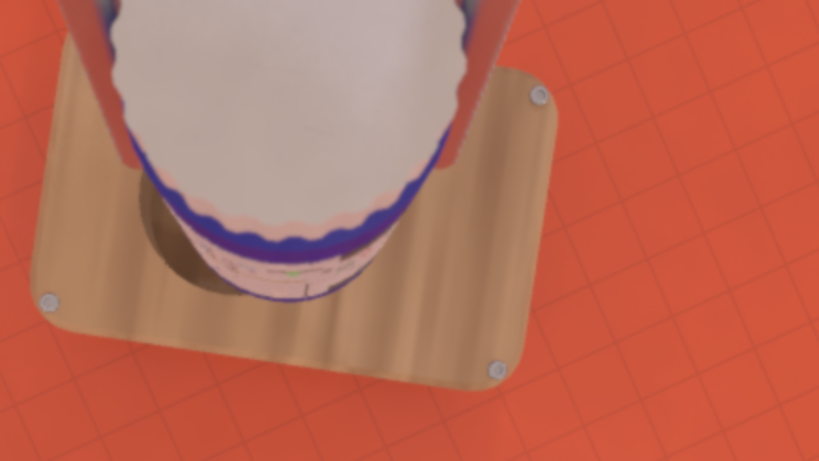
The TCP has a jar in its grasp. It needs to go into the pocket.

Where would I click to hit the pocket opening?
(237, 197)
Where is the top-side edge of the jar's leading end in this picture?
(288, 107)
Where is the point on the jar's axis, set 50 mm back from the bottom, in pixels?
(288, 144)
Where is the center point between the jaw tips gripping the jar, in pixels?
(288, 156)
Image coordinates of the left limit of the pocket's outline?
(139, 196)
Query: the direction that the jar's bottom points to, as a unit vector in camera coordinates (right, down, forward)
[0.00, 0.02, 1.00]
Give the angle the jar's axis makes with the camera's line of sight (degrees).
9°
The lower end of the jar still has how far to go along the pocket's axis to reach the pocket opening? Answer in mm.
Hard to tell when looking along the axis: probably 24 to 50 mm. A side view would help.
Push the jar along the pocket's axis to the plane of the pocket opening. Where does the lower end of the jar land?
(283, 217)
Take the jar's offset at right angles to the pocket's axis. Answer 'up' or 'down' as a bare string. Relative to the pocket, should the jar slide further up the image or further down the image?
up
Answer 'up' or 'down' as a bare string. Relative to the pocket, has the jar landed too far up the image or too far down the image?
down
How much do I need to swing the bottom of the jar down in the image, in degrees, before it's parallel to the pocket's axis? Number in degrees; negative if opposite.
-2
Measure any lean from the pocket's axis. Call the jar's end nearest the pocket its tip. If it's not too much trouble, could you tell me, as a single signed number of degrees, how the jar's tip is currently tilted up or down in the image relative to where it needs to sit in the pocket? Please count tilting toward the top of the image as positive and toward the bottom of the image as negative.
-2°
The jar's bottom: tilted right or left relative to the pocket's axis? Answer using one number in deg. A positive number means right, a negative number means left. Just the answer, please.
2
